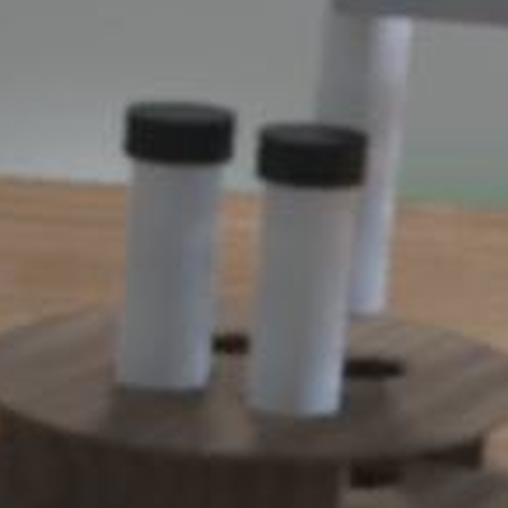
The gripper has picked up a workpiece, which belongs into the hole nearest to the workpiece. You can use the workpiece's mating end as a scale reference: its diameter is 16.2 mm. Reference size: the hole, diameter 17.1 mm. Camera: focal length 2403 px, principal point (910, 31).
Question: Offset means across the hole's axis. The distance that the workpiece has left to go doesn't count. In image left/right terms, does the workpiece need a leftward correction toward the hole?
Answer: No
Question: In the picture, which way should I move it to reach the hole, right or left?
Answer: right
